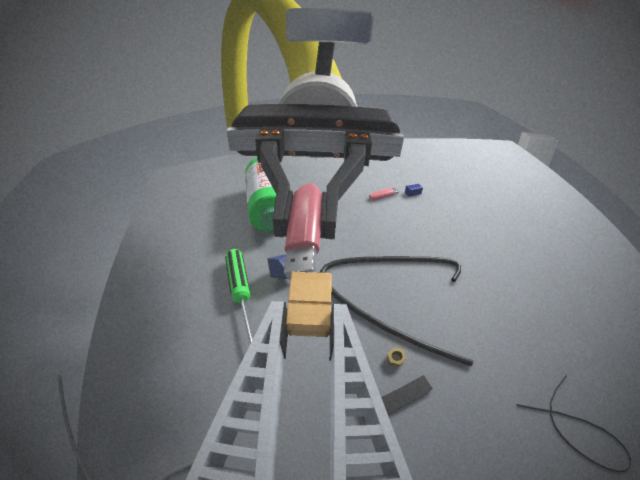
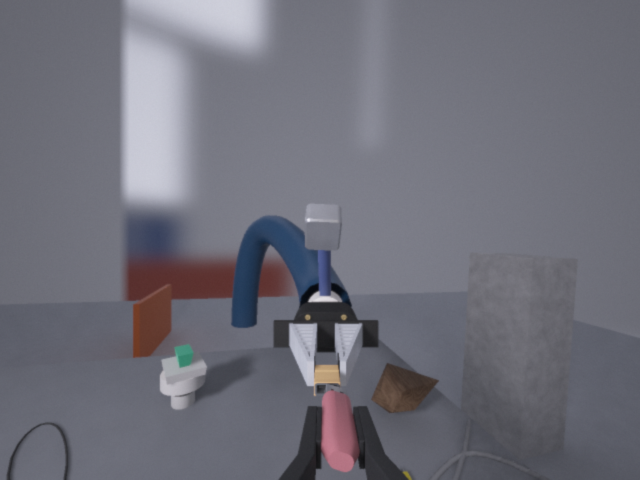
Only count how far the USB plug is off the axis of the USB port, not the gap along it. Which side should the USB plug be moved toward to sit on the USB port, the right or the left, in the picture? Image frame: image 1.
right
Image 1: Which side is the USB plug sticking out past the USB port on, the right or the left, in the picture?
left
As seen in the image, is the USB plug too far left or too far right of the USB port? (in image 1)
Too far left
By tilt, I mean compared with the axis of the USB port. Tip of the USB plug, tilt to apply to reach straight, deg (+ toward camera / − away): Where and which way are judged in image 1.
3°
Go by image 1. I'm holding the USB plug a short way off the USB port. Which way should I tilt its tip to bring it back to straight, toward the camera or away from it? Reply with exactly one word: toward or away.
toward
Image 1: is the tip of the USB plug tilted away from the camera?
yes
